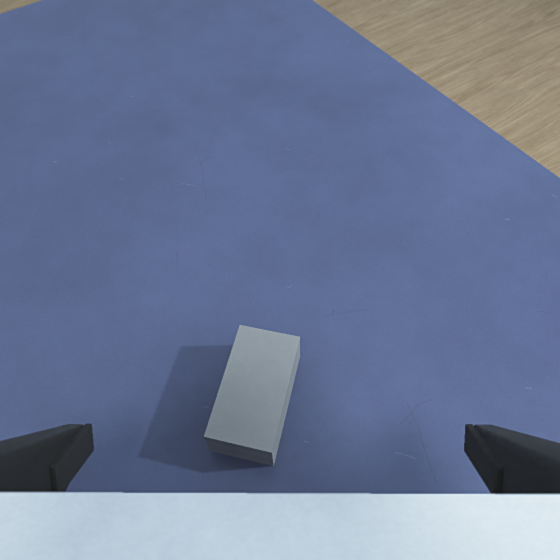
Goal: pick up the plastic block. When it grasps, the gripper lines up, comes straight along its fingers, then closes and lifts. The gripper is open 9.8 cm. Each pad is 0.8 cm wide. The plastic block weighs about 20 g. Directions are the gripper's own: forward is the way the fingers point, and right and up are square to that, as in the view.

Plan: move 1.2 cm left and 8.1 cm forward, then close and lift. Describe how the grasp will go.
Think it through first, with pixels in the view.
Open fingertips: (137, 344) and (371, 343)
Their height above the table: 1.1 cm
Way in: clear.
The fingers overlap it by 1.4 cm from their tips.
Width at the pads: 2.6 cm
Once gripped, the pads press on it about 5° from head-on.
Weight: about 20 g
Center of mass: (256, 393)
The pads can hold that.
Answer: It's held firmly, and lifts cleanly.

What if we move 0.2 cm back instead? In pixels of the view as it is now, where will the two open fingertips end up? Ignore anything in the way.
(91, 439) and (466, 440)
